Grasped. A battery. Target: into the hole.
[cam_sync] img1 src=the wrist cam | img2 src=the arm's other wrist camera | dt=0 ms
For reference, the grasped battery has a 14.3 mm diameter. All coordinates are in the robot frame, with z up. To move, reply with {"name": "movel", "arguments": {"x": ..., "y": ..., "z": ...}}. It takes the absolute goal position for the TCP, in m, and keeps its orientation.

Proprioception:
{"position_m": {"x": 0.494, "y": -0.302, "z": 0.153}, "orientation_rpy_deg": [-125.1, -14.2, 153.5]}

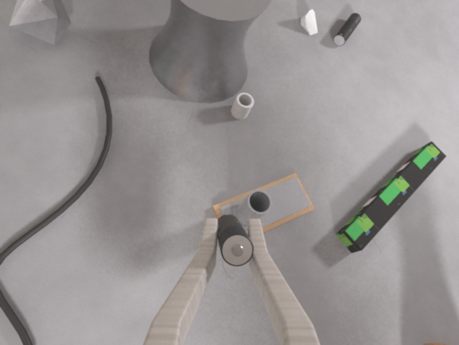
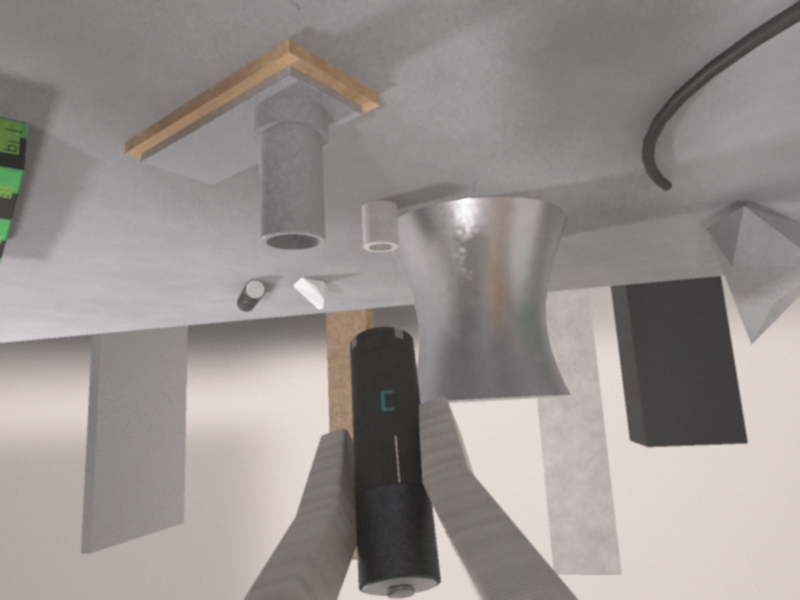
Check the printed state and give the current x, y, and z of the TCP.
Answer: {"x": 0.494, "y": -0.302, "z": 0.153}
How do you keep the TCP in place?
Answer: {"name": "movel", "arguments": {"x": 0.494, "y": -0.302, "z": 0.153}}
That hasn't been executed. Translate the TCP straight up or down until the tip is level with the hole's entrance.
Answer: {"name": "movel", "arguments": {"x": 0.494, "y": -0.302, "z": 0.118}}
